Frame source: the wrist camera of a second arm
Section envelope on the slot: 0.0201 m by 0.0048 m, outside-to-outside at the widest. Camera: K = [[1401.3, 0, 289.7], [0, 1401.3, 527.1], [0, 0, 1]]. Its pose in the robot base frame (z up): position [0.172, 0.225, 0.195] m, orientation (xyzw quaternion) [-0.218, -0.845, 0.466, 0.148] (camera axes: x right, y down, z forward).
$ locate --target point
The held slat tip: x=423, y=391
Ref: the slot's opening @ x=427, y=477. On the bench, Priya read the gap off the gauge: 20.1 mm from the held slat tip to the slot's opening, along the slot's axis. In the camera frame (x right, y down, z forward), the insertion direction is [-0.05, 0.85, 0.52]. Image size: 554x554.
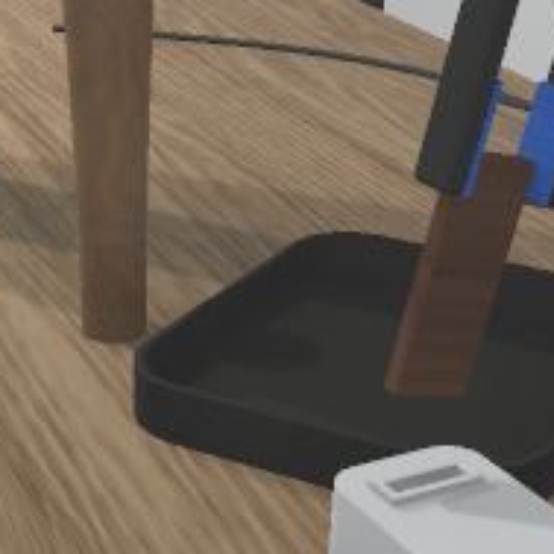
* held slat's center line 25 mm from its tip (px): x=456, y=283
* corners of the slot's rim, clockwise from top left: x=384, y=482, x=456, y=463, x=469, y=472, x=396, y=492
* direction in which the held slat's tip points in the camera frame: [-0.24, 0.88, 0.41]
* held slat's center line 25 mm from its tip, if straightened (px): x=435, y=284
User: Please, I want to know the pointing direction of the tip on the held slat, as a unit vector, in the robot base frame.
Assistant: [0.22, 0.00, -0.98]
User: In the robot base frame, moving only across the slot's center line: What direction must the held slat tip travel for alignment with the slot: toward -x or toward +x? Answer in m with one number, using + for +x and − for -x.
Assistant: -0.0009
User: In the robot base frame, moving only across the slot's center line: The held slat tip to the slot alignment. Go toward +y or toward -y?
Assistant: +y
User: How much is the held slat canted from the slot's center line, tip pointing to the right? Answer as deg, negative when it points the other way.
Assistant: -10
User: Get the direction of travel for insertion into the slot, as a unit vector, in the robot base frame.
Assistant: [0.00, 0.00, -1.00]
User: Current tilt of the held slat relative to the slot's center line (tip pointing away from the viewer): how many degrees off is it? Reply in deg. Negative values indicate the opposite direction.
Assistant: -8
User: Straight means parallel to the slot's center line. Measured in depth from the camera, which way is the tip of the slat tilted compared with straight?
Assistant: Toward the camera
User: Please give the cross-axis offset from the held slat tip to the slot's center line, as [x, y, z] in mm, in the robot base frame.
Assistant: [-0.9, 3.4, 0.0]
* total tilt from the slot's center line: 13 deg
